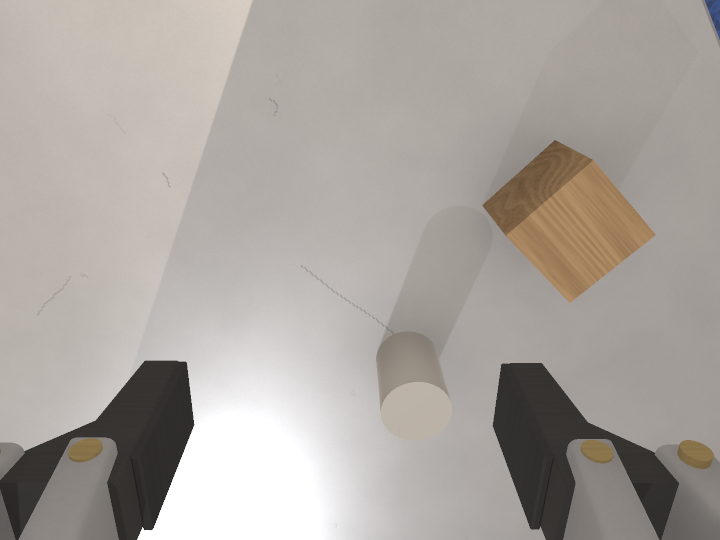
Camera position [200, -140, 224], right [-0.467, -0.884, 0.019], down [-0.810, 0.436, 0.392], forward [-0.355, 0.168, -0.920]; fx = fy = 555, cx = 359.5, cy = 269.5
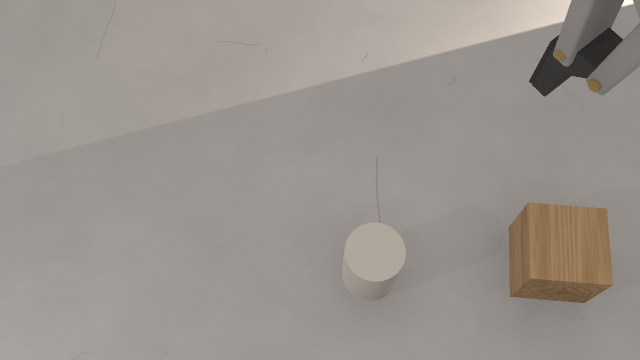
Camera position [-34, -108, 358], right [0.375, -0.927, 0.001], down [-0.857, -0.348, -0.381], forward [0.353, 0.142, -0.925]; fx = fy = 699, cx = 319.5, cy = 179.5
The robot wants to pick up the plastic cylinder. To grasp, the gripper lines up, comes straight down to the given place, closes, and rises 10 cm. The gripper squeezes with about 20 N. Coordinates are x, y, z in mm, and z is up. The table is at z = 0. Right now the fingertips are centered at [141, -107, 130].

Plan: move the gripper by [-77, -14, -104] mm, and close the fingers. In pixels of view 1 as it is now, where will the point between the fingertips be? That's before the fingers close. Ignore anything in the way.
[462, 367]

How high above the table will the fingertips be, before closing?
26 mm

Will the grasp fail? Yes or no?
Yes
